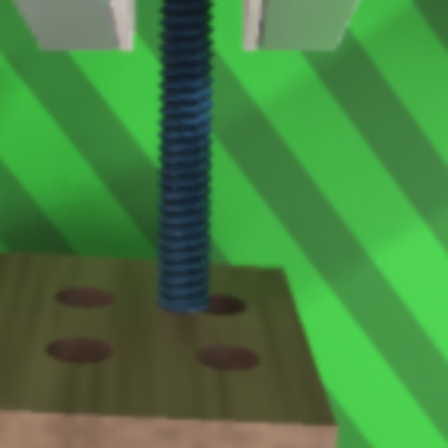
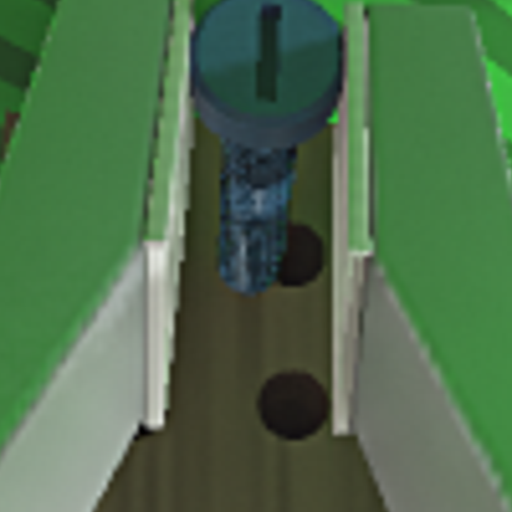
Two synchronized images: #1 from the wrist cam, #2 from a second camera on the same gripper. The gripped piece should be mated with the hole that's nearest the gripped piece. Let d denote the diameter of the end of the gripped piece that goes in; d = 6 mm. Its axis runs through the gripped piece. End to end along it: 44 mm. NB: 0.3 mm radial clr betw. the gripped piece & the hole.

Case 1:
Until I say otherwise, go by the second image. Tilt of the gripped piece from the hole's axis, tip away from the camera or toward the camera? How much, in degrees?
1° away
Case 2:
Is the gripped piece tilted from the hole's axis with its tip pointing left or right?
right
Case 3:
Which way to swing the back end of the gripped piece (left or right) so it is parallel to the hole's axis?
right
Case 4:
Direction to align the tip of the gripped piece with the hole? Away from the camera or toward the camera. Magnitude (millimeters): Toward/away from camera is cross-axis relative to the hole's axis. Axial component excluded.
2 mm away
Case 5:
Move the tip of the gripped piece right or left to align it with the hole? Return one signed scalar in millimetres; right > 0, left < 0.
3
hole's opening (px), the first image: (218, 304)
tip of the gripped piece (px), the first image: (183, 304)
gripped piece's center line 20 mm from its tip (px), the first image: (185, 123)
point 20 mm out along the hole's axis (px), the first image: (233, 125)
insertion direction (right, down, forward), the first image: [-0.08, 0.98, 0.20]
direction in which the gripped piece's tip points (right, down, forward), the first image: [-0.02, 0.98, 0.21]
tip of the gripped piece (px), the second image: (249, 265)
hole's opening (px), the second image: (291, 254)
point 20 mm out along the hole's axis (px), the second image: (317, 169)
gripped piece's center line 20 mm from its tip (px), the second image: (257, 182)
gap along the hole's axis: 0 mm
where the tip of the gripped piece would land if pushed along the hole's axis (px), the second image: (249, 266)
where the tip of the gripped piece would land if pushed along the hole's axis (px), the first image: (183, 307)
